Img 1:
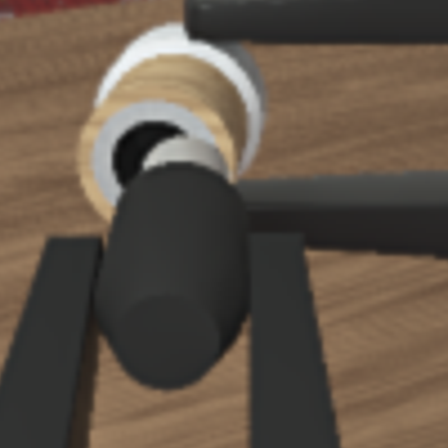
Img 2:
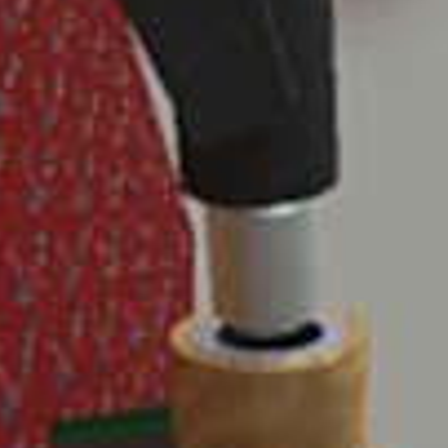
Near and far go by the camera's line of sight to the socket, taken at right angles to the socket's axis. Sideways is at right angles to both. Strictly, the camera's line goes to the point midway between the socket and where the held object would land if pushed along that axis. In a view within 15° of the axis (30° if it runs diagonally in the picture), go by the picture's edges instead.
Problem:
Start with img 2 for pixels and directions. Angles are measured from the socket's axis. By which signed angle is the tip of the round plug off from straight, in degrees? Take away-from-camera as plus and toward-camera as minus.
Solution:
+6°

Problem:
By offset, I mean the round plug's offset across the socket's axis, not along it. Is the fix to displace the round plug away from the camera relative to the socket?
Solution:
Yes

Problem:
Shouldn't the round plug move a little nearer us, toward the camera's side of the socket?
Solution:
No

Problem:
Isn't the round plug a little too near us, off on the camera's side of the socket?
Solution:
Yes

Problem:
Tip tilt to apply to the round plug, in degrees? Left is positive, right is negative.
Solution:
+2°
